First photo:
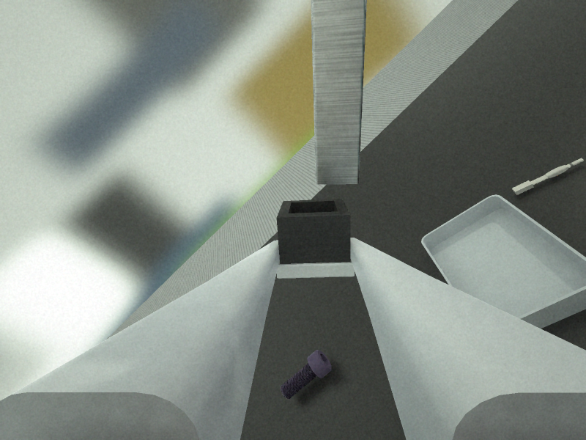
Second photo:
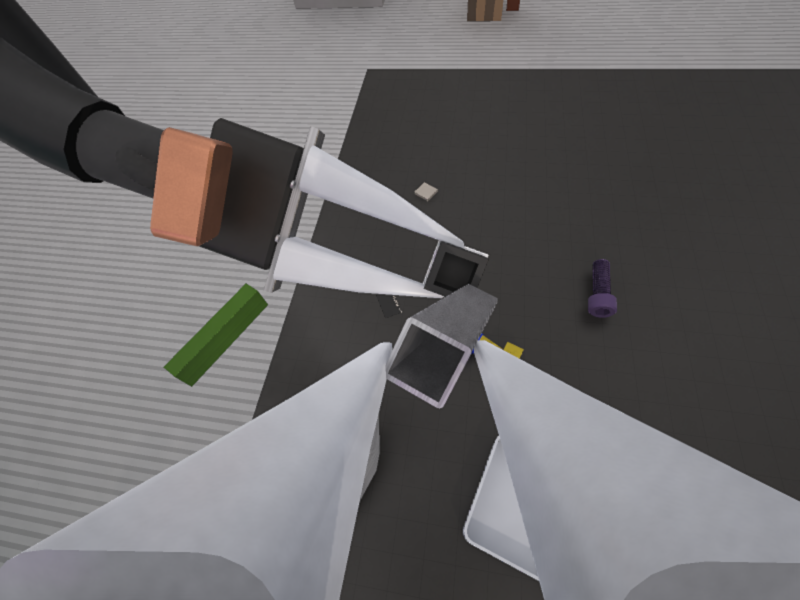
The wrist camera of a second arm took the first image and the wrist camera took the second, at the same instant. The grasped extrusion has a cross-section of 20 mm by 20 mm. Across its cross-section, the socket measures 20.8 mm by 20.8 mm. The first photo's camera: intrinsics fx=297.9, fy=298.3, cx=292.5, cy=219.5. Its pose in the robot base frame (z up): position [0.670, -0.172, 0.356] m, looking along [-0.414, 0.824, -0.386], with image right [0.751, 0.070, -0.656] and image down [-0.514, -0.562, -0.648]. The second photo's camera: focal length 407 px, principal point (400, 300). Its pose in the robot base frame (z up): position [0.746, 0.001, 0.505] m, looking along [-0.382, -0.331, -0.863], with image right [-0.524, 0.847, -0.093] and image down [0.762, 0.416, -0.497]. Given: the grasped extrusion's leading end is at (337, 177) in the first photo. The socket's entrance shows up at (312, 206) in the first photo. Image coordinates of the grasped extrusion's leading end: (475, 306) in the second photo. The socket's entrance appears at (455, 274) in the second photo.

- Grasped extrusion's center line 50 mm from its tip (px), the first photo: (338, 62)
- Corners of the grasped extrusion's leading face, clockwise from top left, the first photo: (317, 170), (356, 170), (359, 184), (315, 184)
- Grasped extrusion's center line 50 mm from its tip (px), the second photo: (462, 320)
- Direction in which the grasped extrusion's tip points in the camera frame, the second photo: [0.29, -0.11, 0.95]
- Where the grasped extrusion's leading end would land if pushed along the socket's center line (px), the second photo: (473, 303)
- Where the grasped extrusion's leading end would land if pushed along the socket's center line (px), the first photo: (337, 197)
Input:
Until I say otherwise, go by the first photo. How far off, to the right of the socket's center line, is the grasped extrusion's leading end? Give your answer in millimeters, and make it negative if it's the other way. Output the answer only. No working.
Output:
11.8
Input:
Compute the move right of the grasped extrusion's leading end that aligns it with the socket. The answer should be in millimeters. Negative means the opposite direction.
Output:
-11.8
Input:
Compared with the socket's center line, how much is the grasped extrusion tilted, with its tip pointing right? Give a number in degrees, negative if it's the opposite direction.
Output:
-1
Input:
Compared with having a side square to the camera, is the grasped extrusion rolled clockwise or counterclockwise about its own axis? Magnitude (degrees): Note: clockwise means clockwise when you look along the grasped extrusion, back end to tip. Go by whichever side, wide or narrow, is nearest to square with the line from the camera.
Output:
0°
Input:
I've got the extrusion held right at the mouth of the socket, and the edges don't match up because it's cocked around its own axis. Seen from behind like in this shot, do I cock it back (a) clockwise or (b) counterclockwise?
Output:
b
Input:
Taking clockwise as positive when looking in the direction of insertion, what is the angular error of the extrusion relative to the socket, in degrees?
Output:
5°
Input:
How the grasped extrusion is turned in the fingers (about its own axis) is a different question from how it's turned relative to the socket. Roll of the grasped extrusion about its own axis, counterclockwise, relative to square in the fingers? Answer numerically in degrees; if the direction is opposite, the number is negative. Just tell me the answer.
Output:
-27
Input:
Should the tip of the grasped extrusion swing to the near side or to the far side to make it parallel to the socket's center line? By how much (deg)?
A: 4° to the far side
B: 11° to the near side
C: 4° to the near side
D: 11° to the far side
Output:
B
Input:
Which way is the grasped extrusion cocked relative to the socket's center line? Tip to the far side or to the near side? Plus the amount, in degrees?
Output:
Far side, 11°
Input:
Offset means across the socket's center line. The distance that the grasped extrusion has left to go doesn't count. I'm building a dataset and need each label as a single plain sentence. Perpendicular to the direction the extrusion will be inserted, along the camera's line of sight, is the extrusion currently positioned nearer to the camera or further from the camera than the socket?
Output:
It is positioned further from the camera.
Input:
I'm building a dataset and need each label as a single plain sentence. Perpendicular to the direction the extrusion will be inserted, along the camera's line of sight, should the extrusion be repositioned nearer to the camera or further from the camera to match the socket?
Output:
It should be repositioned nearer to the camera.
